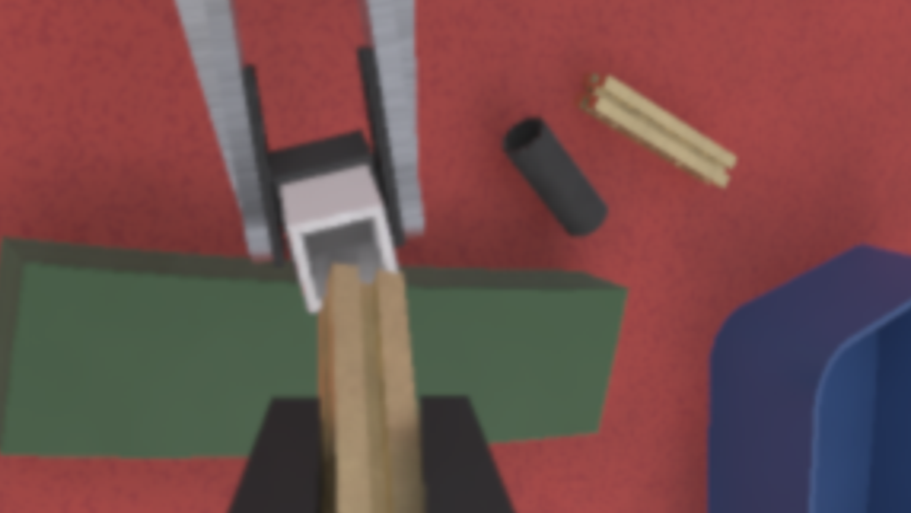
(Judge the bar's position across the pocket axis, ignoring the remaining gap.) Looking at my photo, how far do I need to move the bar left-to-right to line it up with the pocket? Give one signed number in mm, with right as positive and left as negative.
-1 mm
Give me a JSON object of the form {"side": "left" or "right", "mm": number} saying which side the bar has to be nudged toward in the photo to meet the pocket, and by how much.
{"side": "left", "mm": 1}
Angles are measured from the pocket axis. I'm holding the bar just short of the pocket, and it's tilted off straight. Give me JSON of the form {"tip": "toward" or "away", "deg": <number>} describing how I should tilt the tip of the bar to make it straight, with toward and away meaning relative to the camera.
{"tip": "away", "deg": 19}
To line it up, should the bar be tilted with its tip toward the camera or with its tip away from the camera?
Tilt it 19° with its tip away from the camera.
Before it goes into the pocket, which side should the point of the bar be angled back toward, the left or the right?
It should be angled back toward the left.
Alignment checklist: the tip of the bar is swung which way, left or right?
right
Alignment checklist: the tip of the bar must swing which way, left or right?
left
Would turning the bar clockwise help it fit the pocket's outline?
No.
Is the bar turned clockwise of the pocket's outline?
Yes.
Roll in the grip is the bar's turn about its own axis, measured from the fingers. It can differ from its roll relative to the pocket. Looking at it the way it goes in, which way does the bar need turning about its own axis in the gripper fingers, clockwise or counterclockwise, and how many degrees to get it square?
13° counterclockwise
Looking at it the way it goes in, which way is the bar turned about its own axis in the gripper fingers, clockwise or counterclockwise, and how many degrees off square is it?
13° clockwise
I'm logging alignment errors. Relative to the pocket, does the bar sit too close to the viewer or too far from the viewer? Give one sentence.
It sits too close to the viewer.
